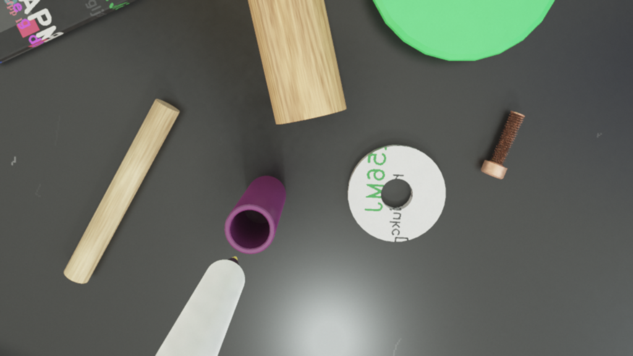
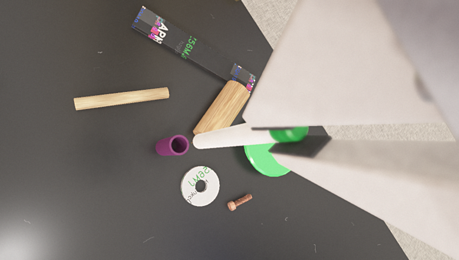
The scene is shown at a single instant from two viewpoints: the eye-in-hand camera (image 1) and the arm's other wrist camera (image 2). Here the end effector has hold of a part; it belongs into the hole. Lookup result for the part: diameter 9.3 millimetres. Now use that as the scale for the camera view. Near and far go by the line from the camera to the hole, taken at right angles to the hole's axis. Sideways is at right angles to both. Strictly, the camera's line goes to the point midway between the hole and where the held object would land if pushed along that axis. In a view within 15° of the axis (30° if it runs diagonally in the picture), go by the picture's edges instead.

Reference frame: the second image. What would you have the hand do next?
It's lined up and straight, so guide it straight in.
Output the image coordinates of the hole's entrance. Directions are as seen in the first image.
(249, 229)
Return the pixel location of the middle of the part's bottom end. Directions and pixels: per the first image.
(235, 258)
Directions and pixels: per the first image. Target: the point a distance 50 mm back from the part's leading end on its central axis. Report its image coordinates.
(196, 338)
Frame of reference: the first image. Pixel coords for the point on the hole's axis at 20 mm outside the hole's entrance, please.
(241, 246)
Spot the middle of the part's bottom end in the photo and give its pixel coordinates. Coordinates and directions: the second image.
(192, 142)
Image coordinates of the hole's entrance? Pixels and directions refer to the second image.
(179, 144)
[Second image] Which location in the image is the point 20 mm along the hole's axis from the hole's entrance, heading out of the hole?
(186, 143)
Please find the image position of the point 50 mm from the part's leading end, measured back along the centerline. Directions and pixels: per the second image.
(220, 138)
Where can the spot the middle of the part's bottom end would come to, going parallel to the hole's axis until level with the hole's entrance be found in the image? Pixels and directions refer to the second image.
(179, 144)
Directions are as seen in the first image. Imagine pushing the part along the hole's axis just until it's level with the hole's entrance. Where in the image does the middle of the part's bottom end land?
(249, 228)
